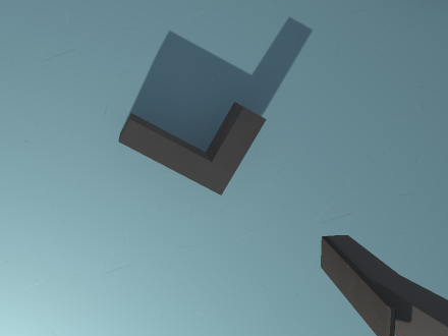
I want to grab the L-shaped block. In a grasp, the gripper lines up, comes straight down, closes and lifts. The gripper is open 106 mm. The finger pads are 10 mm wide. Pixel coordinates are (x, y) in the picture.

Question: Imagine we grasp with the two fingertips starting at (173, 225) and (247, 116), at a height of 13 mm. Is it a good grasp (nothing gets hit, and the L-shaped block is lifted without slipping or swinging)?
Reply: No.
